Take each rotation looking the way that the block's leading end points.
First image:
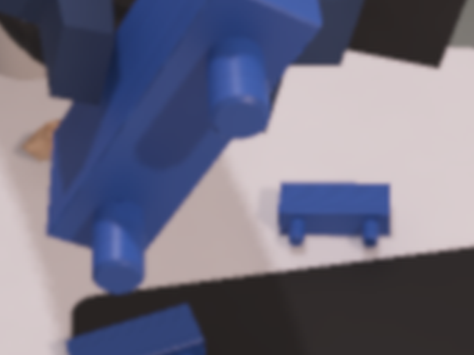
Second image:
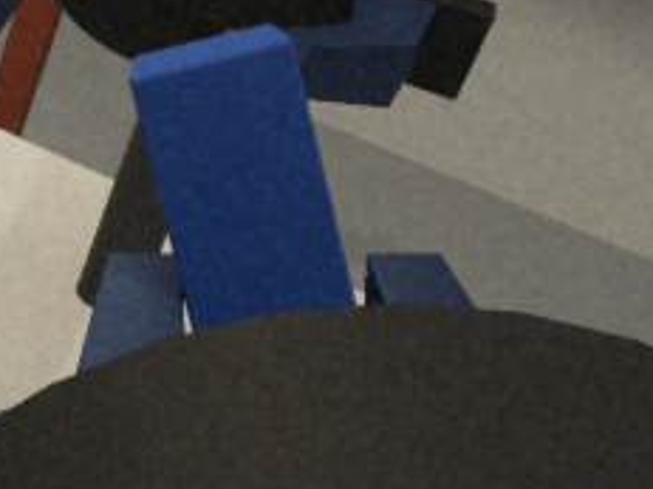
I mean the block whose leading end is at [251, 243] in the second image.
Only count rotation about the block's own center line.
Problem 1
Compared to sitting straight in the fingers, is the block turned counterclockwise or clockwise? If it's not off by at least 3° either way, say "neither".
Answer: counterclockwise
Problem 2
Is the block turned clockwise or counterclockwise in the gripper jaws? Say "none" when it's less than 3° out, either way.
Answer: counterclockwise
